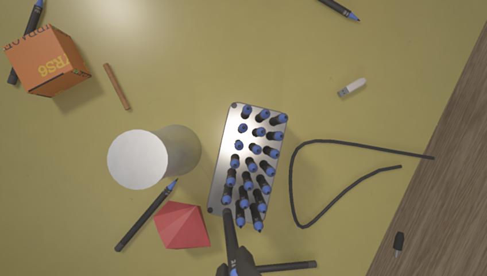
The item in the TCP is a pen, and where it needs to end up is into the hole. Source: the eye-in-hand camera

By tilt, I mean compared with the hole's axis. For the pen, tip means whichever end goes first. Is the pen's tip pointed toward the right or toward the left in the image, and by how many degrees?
Toward the left, 5°
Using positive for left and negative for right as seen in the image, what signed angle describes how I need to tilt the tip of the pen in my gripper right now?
-5°
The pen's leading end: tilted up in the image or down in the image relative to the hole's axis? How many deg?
4 degrees up
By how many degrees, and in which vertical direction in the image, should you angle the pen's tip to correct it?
4° down
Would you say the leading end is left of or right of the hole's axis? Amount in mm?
3 mm right
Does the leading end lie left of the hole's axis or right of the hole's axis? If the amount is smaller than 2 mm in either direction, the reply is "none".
right
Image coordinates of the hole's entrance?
[225, 200]
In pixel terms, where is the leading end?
[226, 211]
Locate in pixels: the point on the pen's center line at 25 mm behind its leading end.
[228, 222]
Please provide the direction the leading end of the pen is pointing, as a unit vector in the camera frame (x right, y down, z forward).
[-0.12, -0.09, 0.99]
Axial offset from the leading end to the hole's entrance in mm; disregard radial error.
Can't tell exactly when looking along the axis: roughly 15 to 48 mm. A side view would help.
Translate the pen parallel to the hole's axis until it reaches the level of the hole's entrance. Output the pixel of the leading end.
[228, 201]
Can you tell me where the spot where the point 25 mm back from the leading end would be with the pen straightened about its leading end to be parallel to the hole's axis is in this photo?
[225, 219]
